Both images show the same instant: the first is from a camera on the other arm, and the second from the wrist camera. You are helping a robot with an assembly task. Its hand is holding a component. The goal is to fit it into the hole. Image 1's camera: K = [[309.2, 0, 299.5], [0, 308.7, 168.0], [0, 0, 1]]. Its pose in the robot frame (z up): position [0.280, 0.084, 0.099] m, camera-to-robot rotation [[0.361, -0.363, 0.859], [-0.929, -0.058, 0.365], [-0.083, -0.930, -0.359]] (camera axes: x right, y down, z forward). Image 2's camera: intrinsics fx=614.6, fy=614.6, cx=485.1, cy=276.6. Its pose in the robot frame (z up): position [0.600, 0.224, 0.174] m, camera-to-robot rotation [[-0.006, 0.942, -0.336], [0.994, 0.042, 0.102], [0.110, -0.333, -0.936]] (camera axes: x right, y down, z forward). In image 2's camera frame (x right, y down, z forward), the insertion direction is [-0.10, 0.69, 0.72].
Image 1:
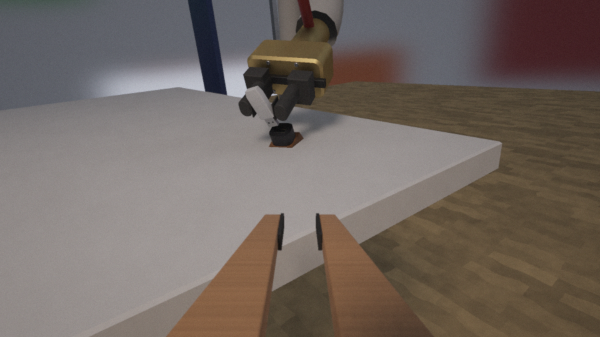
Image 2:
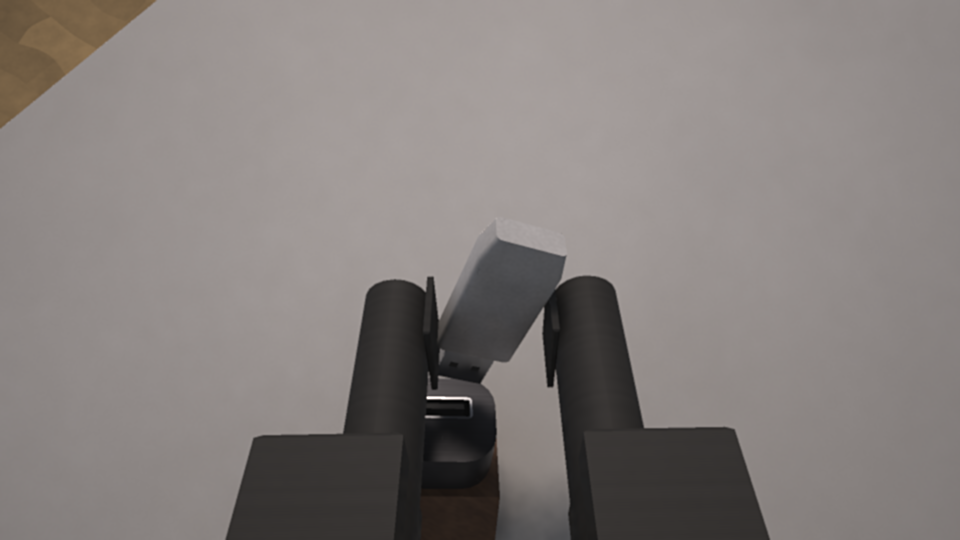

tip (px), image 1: x=274, y=125
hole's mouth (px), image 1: x=279, y=131
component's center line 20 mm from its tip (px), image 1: x=264, y=110
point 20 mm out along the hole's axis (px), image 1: x=274, y=116
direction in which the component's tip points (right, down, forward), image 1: [0.44, 0.69, 0.58]
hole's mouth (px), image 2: x=445, y=407
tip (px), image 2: x=457, y=372
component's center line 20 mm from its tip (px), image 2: x=484, y=321
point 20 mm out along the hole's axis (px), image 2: x=450, y=360
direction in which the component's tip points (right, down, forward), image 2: [-0.34, 0.66, 0.67]
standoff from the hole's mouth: 10.6 mm
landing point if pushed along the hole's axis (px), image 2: x=454, y=396
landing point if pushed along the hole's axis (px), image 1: x=277, y=133

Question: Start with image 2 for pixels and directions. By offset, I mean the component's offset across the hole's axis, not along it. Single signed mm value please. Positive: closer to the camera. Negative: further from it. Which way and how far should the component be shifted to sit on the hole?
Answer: 3.5

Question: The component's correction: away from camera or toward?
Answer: Toward the camera.

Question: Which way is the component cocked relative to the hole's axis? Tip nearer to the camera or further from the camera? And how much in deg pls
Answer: 2 degrees nearer

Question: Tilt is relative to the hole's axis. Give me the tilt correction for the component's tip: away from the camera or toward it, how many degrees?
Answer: Away from the camera, 2°

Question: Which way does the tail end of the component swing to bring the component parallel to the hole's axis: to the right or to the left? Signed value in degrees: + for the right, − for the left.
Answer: -14

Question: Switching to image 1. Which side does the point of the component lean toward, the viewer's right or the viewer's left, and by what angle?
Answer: The viewer's right, 12°

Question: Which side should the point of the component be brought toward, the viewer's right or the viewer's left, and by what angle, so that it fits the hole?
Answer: The viewer's left, 12°
